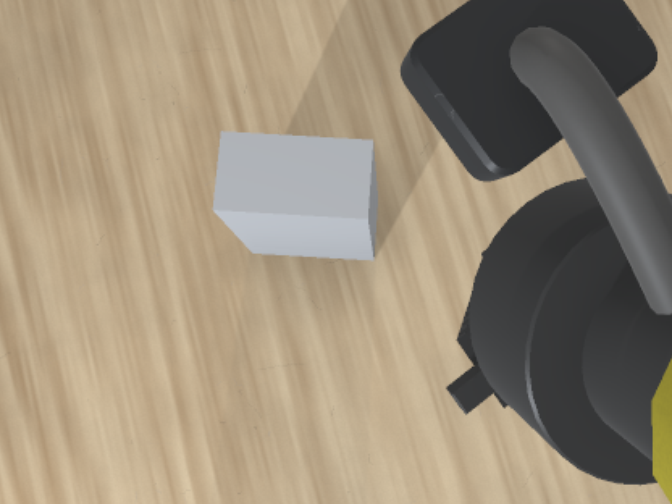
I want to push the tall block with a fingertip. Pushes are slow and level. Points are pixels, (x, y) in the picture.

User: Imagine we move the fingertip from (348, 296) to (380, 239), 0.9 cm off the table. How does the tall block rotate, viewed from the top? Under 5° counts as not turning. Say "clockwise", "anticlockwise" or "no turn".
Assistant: anticlockwise
